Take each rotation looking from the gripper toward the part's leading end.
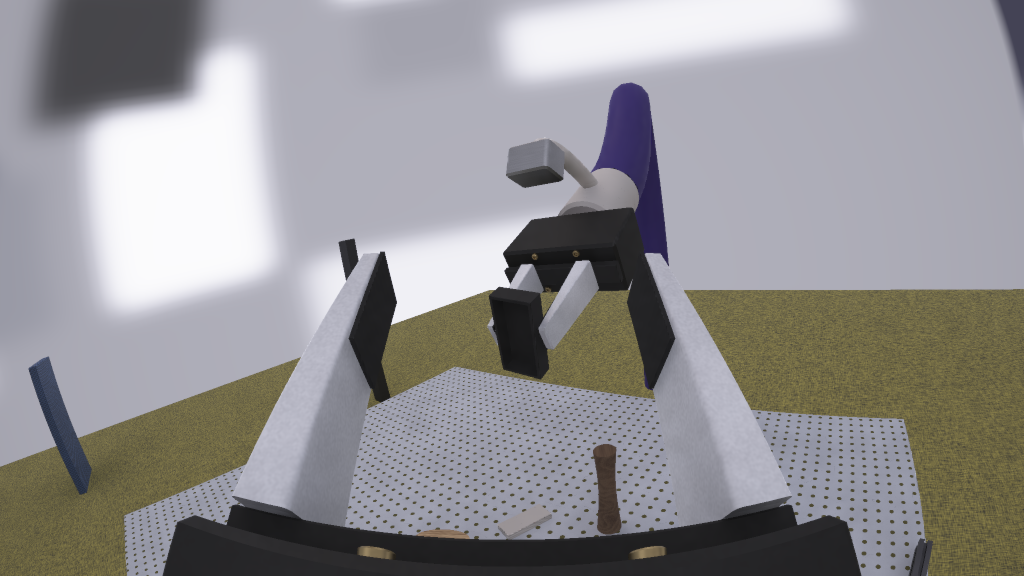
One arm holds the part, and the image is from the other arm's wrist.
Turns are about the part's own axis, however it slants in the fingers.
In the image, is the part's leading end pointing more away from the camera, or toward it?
toward

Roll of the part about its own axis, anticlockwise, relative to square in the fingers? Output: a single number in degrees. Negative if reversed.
+10
